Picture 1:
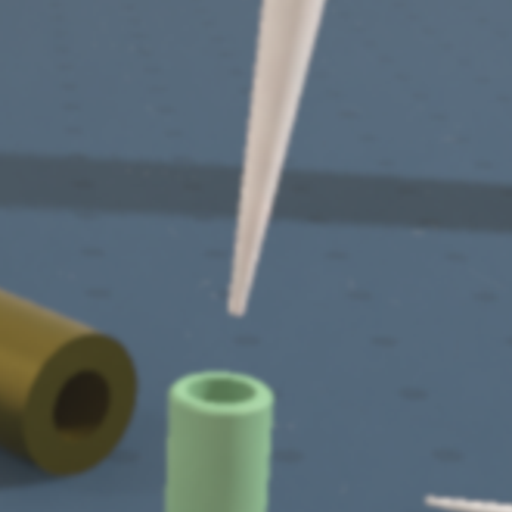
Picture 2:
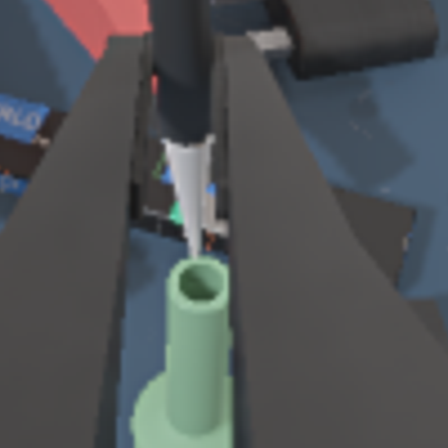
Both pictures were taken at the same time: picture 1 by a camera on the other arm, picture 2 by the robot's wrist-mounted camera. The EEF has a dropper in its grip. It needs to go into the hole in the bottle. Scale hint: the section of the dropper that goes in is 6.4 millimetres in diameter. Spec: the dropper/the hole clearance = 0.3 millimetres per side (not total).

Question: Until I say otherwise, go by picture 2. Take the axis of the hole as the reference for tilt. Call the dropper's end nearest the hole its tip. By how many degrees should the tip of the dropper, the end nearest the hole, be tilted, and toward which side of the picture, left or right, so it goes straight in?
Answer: 3° to the left
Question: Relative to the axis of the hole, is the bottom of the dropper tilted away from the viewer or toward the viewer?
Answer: Away
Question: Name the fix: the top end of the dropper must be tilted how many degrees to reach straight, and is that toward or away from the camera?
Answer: 10 degrees away from the camera
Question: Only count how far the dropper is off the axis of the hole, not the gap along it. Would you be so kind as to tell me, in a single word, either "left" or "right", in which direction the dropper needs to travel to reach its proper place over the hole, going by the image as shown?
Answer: right
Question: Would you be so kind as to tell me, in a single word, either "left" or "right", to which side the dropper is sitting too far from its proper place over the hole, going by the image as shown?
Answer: left
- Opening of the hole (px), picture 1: (221, 390)
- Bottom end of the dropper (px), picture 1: (235, 312)
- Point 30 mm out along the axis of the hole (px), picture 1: (235, 73)
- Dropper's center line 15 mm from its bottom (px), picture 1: (265, 152)
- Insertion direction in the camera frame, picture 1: [-0.06, 0.89, 0.44]
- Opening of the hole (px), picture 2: (201, 282)
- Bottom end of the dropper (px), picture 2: (195, 253)
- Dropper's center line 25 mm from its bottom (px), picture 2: (190, 171)
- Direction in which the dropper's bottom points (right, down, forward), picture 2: [0.01, 0.58, 0.82]
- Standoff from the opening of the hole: 8.0 mm
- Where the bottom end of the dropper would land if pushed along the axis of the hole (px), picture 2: (194, 284)
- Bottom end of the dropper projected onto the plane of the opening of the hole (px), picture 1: (231, 392)
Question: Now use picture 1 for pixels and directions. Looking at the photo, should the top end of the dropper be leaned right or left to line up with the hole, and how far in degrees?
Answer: Left, 8°
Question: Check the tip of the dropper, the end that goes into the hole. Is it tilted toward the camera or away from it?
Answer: Toward the camera
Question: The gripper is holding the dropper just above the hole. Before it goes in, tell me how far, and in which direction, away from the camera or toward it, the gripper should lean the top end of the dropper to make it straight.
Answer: 7 degrees, toward the camera
